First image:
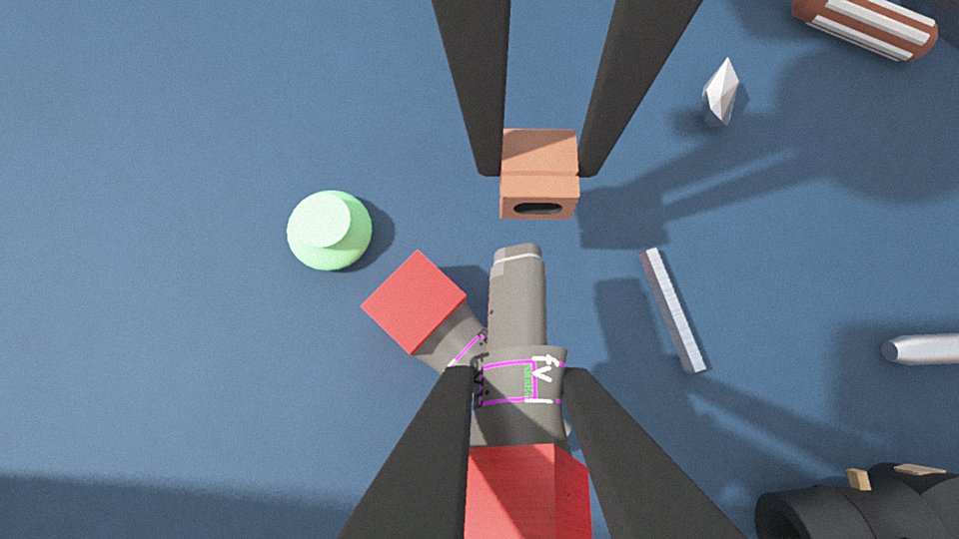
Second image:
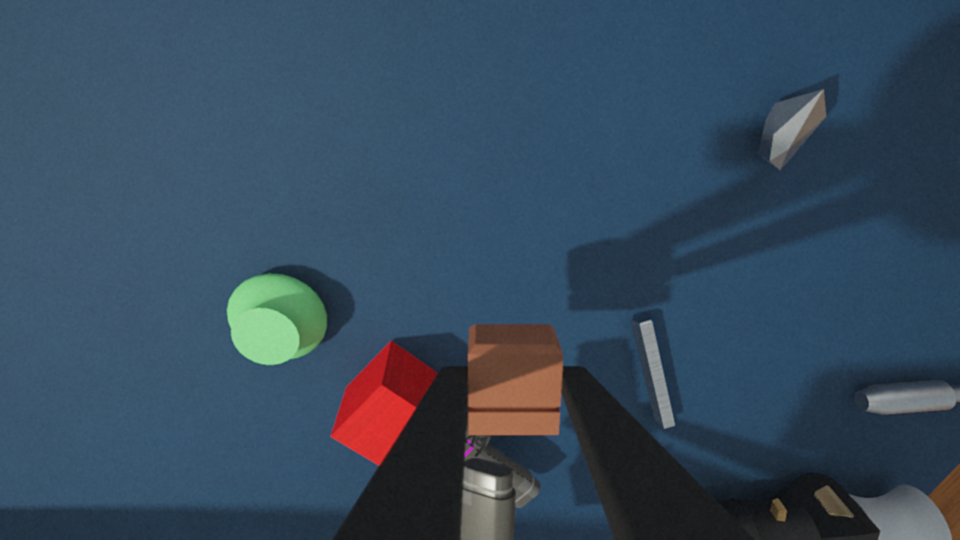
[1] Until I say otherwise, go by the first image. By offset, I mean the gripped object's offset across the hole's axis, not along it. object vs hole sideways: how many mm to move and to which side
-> 6 mm, right
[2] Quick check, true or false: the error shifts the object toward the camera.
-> True
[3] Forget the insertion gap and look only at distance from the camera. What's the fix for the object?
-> Move it away from the camera.
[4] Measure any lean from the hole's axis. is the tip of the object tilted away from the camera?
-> yes
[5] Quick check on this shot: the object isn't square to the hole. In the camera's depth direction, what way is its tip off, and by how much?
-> Away from the camera, 12°
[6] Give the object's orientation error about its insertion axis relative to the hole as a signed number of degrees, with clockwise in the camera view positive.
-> -26°
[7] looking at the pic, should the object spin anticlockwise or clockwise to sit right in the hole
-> clockwise
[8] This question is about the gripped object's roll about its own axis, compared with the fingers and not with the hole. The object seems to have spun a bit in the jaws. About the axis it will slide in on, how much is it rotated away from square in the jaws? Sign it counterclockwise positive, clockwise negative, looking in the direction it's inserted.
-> 26°
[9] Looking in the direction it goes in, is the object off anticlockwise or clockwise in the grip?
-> anticlockwise
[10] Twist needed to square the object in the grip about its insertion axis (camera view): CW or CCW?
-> CW
